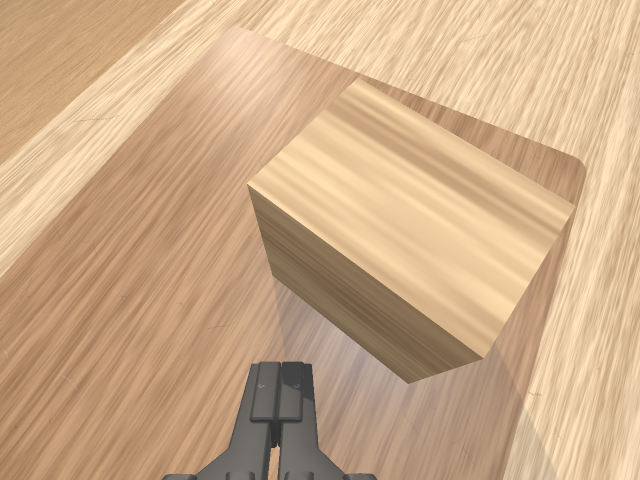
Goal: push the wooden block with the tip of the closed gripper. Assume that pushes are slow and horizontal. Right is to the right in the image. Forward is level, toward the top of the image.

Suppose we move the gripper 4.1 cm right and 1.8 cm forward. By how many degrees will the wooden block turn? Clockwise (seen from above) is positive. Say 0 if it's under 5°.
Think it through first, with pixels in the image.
The push goes from (282, 375) to (400, 321).
In the image, it goes mostly right.
The center of mass is at (386, 249). Projected to the push's height, it's at (384, 253).
The push's line passes below the center of mass.
Pushing right, below the center of mass, turns it counterclockwise.
Answer: -21

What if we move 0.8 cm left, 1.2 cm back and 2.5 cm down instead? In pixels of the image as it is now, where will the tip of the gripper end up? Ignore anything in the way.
(264, 414)

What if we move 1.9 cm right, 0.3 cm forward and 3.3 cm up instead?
(348, 351)

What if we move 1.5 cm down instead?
(284, 379)
